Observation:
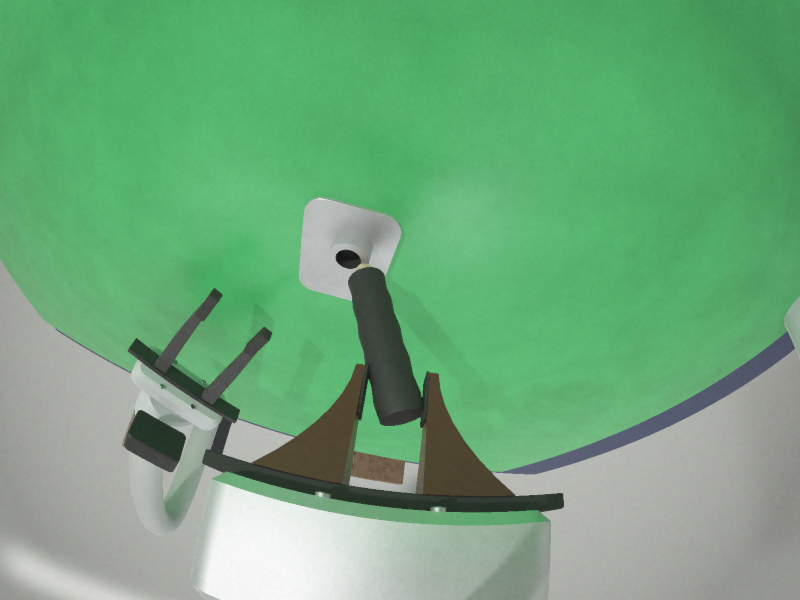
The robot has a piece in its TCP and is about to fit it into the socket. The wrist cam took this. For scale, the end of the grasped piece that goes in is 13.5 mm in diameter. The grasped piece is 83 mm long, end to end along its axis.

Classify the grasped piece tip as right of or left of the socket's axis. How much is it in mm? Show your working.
Tip at (363, 268), socket at (348, 259)
Gap along the axis ≈ 1.5 mm
Pushed straight in, it lands at (364, 266)
Its miss has a component of 17.5 px right
Scale that way ≈ 1.87 px/mm
Offset = 17.5 / 1.87 = 9.4 mm
Final answer: 9.4 mm right

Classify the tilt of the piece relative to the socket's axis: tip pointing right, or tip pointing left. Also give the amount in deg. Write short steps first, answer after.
Tip at (363, 268)
50 mm back along its center line: (383, 348)
If it were straight, that would be at (343, 349)
The difference has a component of 38.3 px right
At about 2.29 px/mm, that's 38.3 / 2.29 = 16.7 mm
Its rear end leans asin(16.7 / 50) = 20° that way, so its tip points left
Final answer: 20° left

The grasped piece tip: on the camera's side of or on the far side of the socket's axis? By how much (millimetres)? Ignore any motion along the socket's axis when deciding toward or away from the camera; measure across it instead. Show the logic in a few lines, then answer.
Tip at (363, 268), socket at (348, 259)
Gap along the axis ≈ 1.5 mm
Pushed straight in, it lands at (364, 266)
Its miss has a component of 2.6 px away from the camera
Scale that way ≈ 1.32 px/mm
Offset = 2.6 / 1.32 = 2.0 mm
Final answer: 2.0 mm to the far side

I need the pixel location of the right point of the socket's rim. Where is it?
(360, 263)

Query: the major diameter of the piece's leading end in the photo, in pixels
15

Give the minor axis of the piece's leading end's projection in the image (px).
10

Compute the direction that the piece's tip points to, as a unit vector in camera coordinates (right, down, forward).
[-0.25, -0.75, 0.61]
